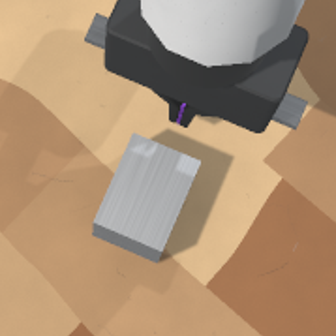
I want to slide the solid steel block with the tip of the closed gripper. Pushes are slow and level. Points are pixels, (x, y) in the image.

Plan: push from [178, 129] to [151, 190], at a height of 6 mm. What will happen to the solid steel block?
It slides along with almost no turn.
